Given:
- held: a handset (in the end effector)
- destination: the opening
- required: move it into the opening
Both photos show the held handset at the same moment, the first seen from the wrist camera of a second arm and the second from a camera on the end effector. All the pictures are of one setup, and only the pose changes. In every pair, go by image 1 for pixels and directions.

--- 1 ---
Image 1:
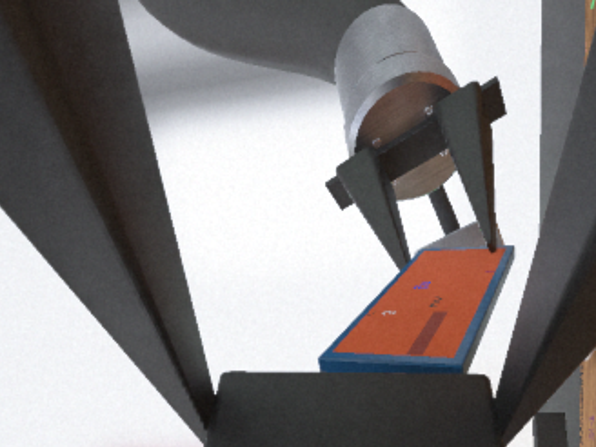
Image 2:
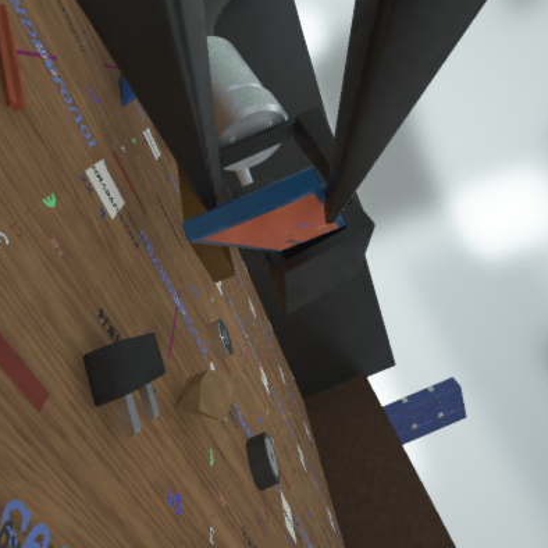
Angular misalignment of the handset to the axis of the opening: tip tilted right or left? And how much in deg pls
left, 20 degrees
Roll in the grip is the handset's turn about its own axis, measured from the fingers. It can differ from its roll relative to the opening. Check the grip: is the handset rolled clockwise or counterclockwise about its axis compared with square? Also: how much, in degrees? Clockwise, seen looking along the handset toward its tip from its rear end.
counterclockwise, 22 degrees
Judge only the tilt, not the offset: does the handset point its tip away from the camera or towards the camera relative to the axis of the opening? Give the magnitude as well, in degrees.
towards, 18 degrees
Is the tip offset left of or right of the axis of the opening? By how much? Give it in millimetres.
right, 4.5 mm

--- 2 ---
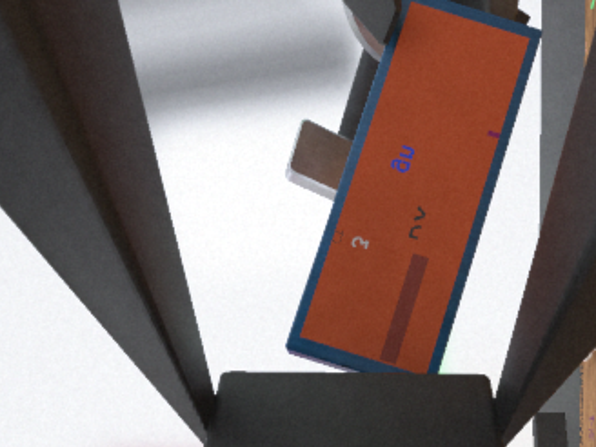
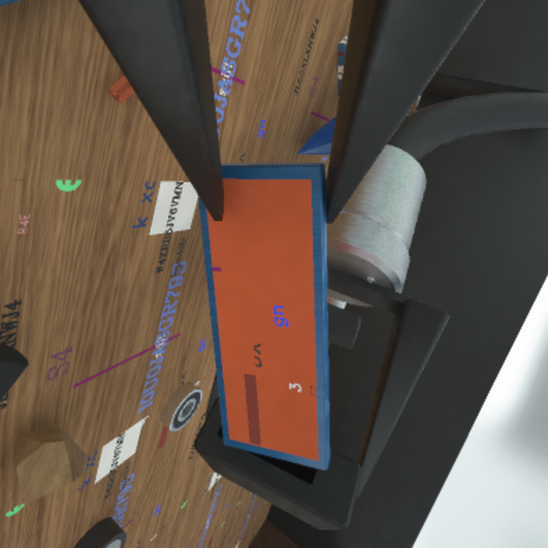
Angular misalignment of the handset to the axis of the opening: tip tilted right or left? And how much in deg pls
left, 18 degrees
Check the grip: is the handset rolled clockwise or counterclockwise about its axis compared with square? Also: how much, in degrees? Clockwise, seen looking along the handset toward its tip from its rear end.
clockwise, 19 degrees
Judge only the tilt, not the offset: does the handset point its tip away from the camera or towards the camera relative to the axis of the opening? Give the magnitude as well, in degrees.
away, 30 degrees
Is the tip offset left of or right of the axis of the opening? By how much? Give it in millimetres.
left, 4.7 mm

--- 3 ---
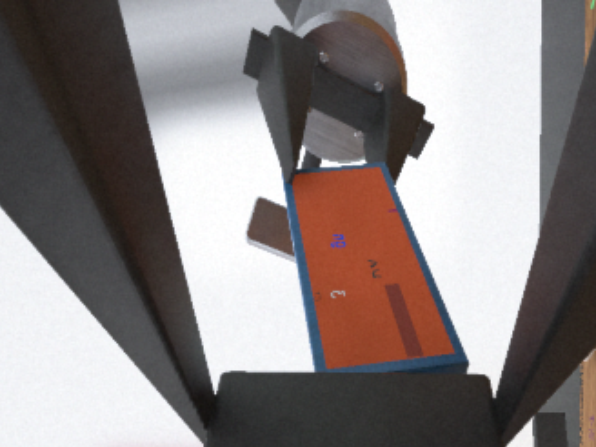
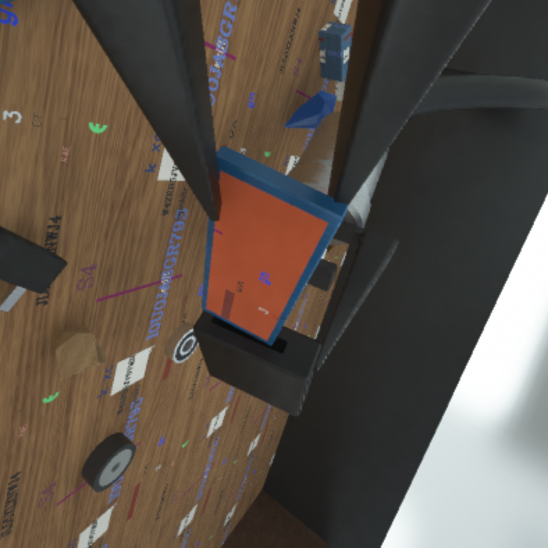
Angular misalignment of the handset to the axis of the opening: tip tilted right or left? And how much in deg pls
right, 10 degrees
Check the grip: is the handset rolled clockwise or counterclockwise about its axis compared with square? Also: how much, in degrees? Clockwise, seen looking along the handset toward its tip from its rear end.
clockwise, 24 degrees
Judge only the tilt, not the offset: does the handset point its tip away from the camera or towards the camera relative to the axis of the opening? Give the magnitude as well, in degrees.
away, 2 degrees
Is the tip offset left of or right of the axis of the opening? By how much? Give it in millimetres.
right, 7.0 mm

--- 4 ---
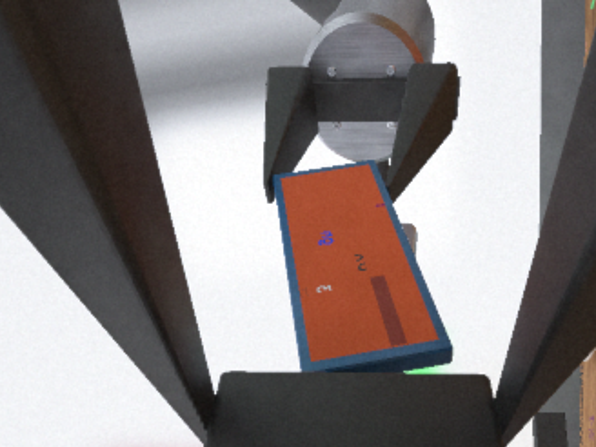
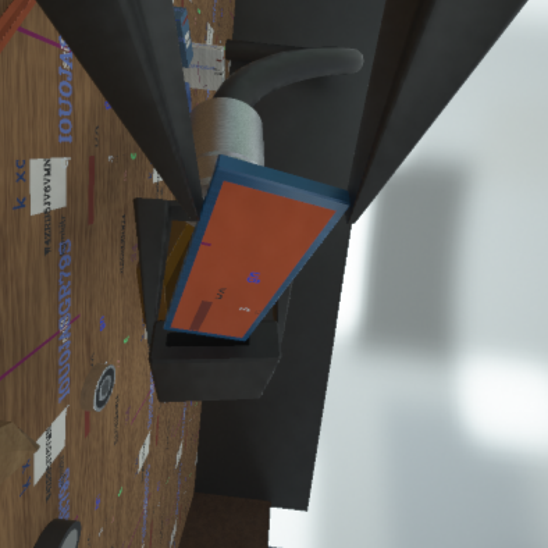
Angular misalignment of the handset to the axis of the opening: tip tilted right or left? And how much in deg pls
right, 10 degrees
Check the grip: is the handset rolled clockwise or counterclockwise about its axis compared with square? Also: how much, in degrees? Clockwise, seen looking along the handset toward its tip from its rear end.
0 degrees
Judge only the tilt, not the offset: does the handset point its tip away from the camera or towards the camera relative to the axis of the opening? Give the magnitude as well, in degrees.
0 degrees
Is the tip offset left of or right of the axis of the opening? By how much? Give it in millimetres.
right, 2.1 mm

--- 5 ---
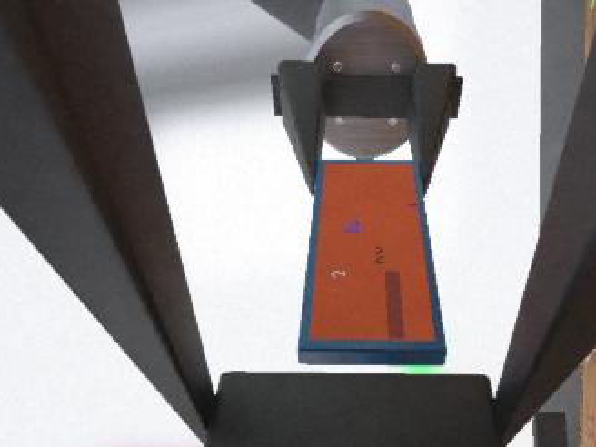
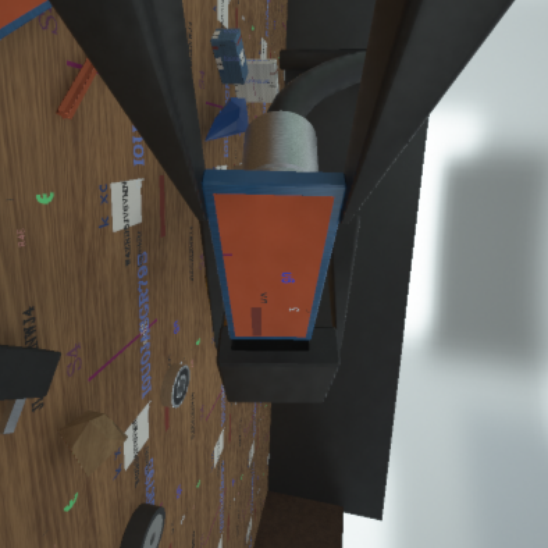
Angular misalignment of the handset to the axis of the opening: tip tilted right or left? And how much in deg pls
0 degrees
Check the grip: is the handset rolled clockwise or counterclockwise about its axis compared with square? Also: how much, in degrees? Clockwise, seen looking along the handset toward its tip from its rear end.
0 degrees
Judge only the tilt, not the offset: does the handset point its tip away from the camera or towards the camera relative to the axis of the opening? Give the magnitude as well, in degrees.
0 degrees
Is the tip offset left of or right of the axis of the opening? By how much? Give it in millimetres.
0.0 mm
